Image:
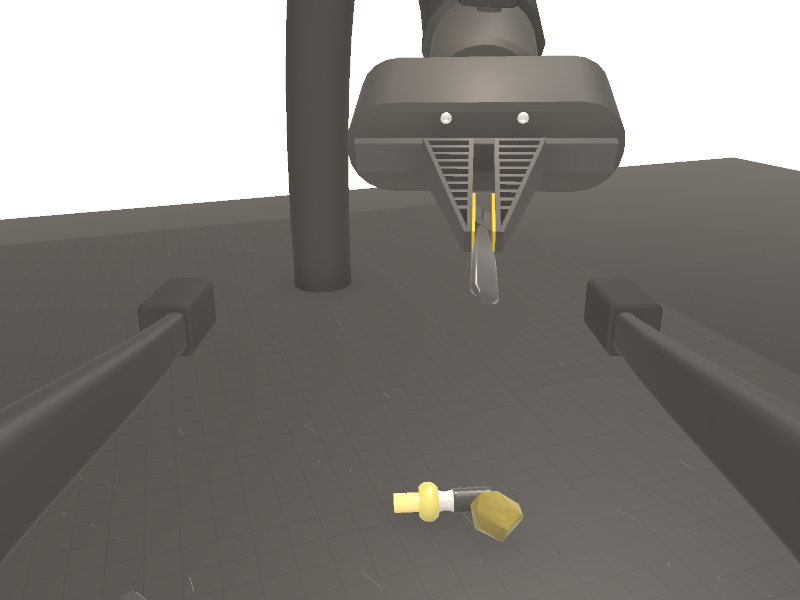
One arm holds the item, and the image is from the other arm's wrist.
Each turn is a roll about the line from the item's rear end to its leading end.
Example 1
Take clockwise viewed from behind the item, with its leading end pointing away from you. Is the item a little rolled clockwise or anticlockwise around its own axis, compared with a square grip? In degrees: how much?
Anticlockwise, 29°

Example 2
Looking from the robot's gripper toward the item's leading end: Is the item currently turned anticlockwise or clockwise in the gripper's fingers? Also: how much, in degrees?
Anticlockwise, 29°

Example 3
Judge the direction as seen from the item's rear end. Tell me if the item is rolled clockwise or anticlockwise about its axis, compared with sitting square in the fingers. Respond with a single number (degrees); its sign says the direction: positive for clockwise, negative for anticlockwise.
-29
